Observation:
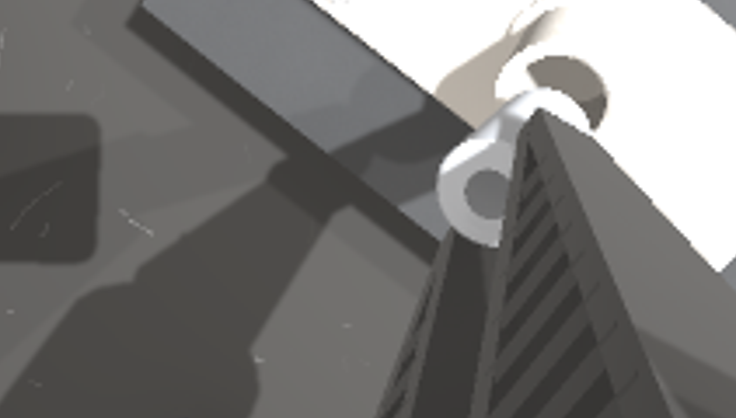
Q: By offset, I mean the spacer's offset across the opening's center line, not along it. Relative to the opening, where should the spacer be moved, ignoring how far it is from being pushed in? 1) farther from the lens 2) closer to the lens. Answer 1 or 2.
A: 2
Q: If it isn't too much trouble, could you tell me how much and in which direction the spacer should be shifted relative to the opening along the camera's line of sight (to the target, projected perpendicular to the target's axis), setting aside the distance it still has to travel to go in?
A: 2.2 mm toward the camera
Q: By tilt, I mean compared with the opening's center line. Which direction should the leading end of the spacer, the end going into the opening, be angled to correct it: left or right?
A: left
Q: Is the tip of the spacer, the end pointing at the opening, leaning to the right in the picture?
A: Yes
